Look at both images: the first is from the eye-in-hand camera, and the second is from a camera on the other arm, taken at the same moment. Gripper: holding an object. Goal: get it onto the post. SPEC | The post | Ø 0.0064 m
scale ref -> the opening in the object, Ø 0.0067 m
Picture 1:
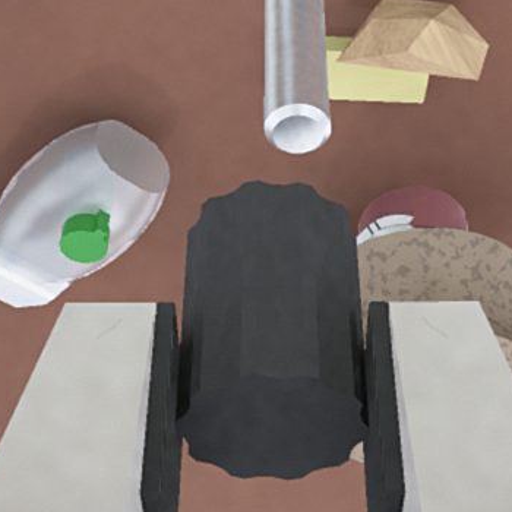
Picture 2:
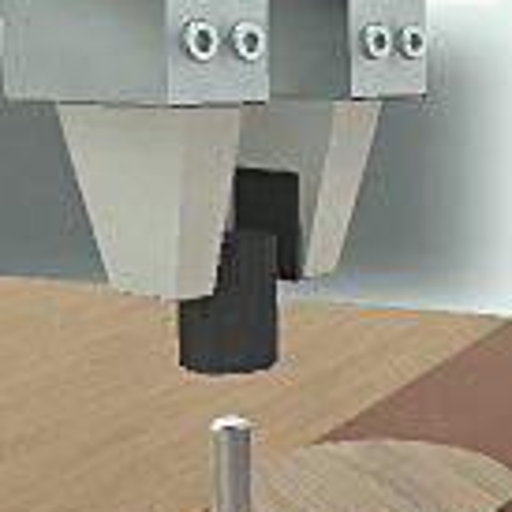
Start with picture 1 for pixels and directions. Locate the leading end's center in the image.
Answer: (272, 238)

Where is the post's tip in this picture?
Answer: (297, 134)

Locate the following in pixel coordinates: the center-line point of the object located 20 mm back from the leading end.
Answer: (272, 429)

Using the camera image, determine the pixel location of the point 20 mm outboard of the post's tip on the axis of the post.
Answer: (302, 298)

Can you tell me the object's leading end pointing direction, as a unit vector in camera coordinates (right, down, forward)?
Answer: [-0.01, -0.71, 0.70]

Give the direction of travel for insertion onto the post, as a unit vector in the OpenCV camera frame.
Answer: [-0.01, -0.71, 0.70]

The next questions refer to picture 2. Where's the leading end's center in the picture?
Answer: (229, 363)

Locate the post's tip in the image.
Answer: (229, 421)

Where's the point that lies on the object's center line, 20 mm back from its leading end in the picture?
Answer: (226, 236)

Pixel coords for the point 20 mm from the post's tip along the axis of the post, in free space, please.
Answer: (226, 298)

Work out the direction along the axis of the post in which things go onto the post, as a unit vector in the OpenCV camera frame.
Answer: [0.00, 0.99, 0.15]

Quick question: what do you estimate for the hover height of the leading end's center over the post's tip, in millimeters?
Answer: 11 mm

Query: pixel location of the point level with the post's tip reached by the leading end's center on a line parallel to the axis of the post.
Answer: (230, 428)

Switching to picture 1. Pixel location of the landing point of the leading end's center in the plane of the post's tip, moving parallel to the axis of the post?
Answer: (271, 158)

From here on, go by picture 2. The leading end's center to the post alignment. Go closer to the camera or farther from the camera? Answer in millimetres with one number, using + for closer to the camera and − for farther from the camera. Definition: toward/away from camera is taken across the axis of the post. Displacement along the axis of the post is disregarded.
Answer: -4

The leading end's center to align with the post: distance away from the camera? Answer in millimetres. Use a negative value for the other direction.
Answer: +4
